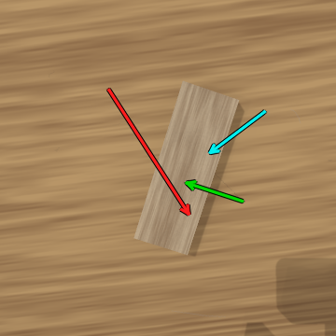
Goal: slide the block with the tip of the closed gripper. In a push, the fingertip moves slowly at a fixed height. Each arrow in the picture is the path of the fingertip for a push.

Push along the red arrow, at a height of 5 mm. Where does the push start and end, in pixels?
From (108, 89) to (188, 213)

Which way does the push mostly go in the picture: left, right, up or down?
down

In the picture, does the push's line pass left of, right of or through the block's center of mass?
Left of it

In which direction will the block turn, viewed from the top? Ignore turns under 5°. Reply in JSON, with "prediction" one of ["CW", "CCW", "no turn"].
{"prediction": "CCW"}
